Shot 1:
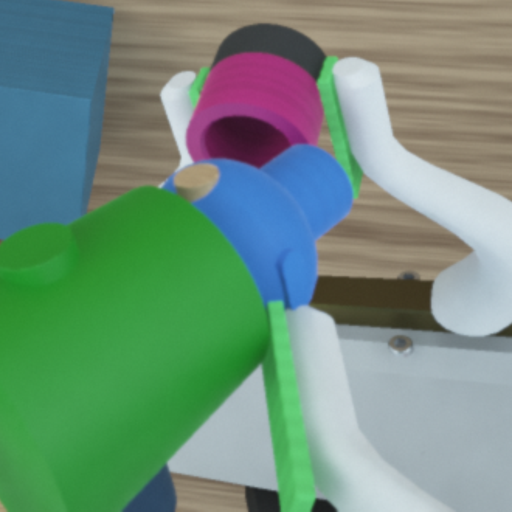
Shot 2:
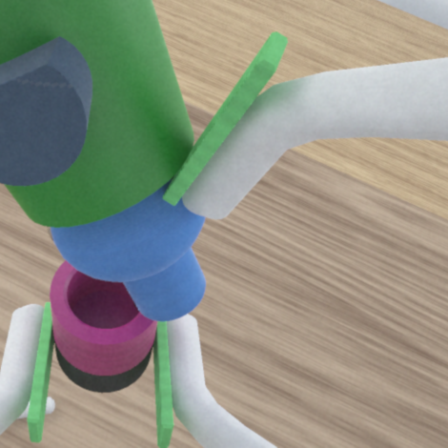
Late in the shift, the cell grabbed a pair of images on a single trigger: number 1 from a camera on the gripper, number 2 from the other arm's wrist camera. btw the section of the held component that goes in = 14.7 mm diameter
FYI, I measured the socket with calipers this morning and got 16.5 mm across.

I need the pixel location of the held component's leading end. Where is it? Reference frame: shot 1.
[318, 180]

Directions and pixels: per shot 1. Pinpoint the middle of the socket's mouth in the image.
[247, 151]

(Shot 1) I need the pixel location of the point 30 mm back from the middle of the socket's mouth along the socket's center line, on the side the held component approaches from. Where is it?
[206, 285]

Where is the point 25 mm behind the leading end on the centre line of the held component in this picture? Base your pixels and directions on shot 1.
[219, 255]

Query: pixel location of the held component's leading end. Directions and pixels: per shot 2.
[171, 293]

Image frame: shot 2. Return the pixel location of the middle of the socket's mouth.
[105, 291]

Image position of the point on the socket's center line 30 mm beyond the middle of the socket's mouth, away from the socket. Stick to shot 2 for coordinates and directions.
[109, 195]

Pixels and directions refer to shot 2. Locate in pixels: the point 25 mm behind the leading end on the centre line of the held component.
[122, 196]

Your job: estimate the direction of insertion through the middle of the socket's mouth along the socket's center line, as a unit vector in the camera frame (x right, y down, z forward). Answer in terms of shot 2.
[-0.03, 0.71, 0.70]

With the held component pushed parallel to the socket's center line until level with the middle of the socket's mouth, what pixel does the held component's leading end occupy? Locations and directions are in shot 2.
[168, 305]

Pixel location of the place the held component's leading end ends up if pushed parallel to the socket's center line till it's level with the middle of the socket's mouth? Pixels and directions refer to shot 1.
[322, 160]

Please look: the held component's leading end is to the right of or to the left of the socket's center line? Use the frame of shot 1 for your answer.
Right

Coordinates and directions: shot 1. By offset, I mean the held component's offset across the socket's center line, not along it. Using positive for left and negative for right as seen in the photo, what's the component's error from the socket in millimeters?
-13 mm

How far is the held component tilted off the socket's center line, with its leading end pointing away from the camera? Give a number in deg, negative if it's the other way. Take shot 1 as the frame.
2

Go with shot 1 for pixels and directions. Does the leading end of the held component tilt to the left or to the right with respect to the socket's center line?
Right

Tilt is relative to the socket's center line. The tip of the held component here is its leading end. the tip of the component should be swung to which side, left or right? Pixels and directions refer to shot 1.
left

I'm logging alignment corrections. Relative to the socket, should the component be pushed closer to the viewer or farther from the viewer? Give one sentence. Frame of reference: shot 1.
It should be pushed farther from the viewer.

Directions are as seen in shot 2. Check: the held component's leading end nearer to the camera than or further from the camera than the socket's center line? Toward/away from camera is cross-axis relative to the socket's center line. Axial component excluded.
Nearer

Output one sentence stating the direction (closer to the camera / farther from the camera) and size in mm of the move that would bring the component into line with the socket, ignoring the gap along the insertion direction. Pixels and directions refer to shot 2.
Move it 1 mm farther from the camera.
